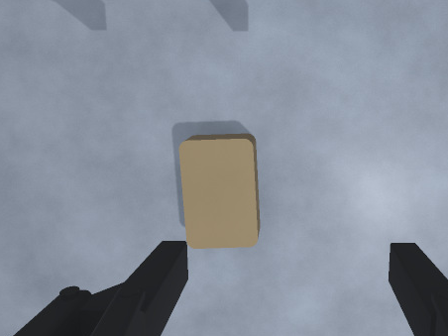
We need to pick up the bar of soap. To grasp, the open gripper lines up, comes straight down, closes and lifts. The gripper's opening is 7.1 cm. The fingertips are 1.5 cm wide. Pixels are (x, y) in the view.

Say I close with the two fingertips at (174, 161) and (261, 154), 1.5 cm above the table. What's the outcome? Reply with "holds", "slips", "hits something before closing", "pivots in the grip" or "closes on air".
holds
